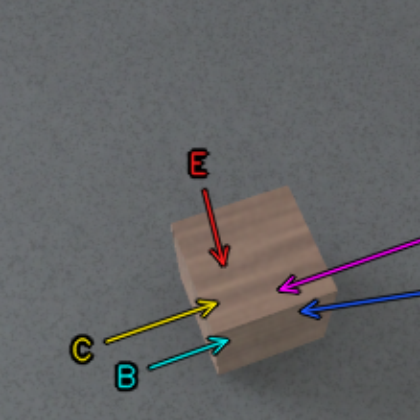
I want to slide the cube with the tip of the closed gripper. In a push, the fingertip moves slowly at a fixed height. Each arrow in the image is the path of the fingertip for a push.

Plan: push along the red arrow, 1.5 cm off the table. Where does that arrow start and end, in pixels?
From (204, 190) to (223, 264)

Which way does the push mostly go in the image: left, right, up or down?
down

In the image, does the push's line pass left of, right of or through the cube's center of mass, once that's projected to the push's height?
Left of it

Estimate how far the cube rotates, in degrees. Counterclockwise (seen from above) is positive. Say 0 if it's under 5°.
13
